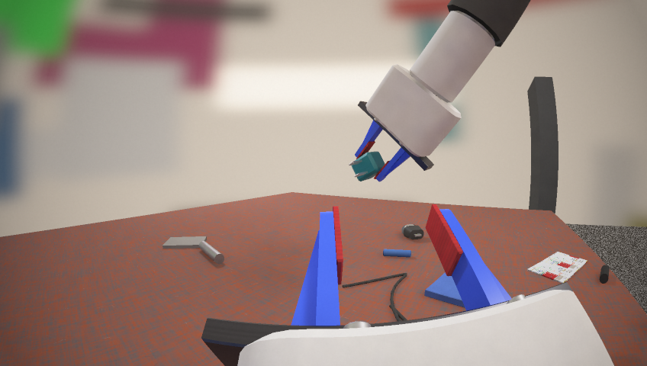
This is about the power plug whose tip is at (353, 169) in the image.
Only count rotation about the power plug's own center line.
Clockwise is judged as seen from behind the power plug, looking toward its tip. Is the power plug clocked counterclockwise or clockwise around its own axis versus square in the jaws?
Counterclockwise
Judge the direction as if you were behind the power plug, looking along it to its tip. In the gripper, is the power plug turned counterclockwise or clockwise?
Counterclockwise
